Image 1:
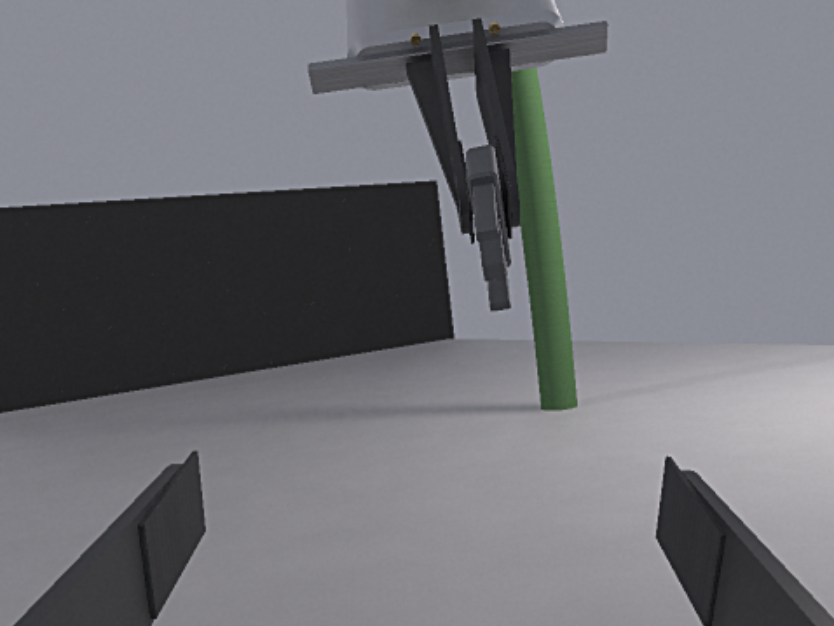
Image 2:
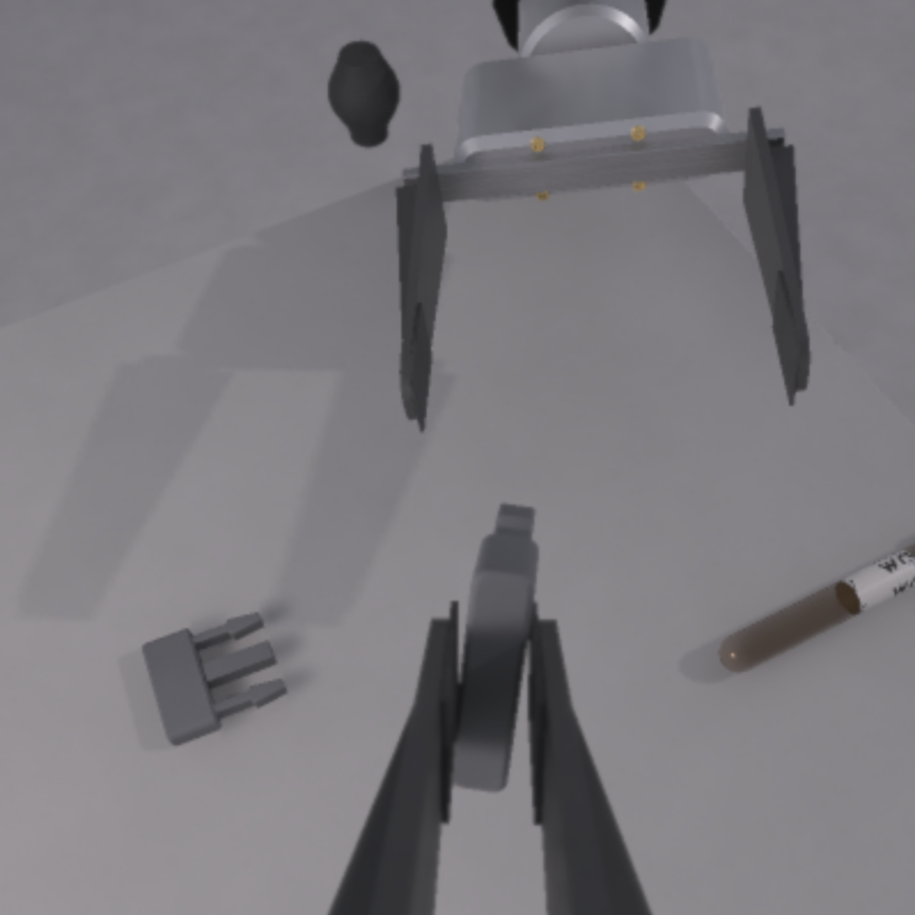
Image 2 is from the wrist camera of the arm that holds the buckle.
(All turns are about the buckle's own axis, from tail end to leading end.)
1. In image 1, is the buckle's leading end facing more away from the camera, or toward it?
Toward

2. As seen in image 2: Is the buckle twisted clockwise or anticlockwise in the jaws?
Clockwise

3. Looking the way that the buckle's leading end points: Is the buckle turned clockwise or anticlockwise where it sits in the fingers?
Clockwise

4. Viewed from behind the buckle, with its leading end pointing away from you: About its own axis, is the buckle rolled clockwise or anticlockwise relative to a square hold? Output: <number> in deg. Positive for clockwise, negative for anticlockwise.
6
